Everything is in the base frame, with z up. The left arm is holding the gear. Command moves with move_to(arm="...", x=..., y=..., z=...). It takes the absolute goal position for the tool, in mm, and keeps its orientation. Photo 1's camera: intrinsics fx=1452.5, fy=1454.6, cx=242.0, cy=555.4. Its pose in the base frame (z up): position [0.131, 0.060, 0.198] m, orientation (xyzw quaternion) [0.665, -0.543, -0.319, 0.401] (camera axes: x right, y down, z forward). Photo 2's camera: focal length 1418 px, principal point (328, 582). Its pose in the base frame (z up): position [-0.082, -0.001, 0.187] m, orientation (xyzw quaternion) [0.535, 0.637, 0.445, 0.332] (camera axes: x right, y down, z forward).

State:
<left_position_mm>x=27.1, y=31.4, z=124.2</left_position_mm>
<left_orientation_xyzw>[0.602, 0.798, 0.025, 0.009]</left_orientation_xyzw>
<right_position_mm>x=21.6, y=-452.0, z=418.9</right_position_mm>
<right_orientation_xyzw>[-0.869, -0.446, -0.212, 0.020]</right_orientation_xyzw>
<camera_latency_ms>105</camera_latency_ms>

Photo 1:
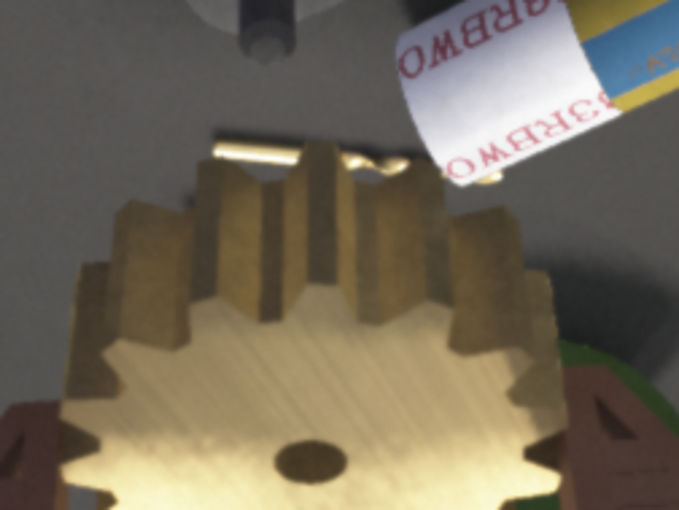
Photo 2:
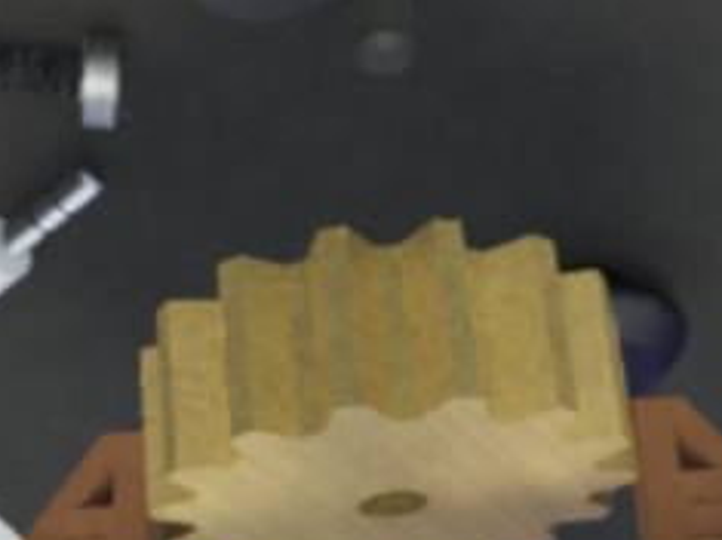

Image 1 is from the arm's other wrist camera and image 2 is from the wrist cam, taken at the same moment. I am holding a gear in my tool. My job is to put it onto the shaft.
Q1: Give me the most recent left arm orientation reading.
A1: [0.602, 0.798, 0.025, 0.009]
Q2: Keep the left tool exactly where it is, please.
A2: move_to(arm="left", x=27.1, y=31.4, z=124.2)
